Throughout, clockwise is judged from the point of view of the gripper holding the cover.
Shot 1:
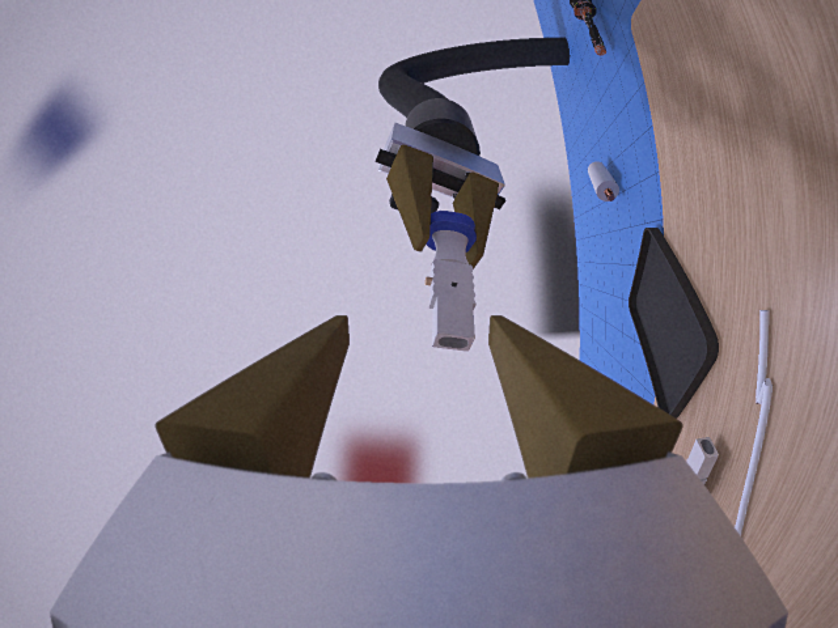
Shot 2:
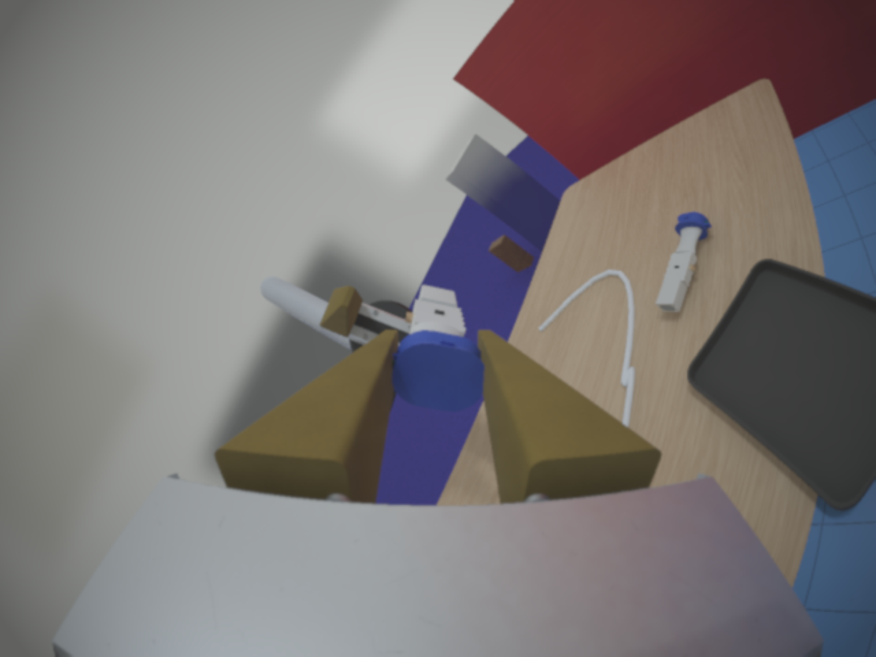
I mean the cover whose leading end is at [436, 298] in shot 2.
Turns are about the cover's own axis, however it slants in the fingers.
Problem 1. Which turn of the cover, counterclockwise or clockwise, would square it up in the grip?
counterclockwise
